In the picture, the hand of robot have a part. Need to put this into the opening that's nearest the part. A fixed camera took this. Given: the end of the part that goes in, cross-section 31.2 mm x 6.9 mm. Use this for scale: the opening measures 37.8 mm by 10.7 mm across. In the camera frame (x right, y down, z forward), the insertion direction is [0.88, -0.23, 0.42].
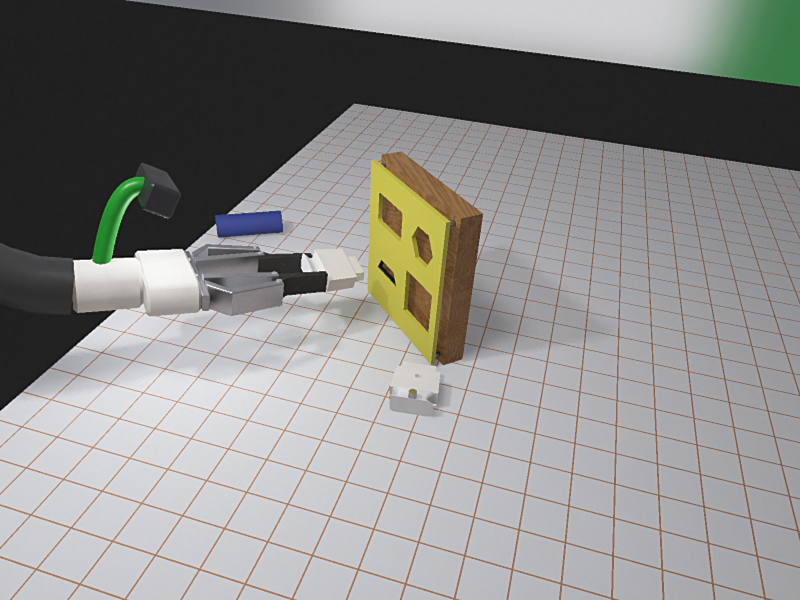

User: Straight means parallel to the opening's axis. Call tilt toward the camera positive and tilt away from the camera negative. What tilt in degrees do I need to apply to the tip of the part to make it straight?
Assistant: +3°
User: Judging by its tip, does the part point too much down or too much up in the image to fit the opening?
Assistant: down
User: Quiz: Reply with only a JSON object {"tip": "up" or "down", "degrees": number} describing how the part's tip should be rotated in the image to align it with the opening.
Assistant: {"tip": "up", "degrees": 6}
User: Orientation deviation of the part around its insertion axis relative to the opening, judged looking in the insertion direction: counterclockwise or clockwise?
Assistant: clockwise
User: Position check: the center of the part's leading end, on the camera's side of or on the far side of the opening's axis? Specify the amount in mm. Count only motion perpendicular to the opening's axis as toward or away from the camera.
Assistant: Can't tell exactly from this view: somewhere between 3.0 mm to the camera's side and 8.0 mm to the far side. I'd look again from closer, or from another side.
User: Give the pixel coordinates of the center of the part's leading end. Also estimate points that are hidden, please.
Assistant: x=358, y=266
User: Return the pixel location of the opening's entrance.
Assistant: x=387, y=271
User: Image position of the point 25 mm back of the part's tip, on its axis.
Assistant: x=335, y=269
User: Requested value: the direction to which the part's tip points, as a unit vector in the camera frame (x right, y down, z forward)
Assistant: [0.87, -0.12, 0.47]
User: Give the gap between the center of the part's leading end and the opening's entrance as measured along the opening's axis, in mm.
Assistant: 28.1
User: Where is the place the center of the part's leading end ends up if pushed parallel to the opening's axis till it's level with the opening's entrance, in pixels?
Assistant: x=384, y=260
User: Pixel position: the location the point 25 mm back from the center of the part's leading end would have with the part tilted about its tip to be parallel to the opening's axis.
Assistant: x=335, y=272
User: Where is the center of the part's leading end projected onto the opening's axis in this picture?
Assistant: x=361, y=277
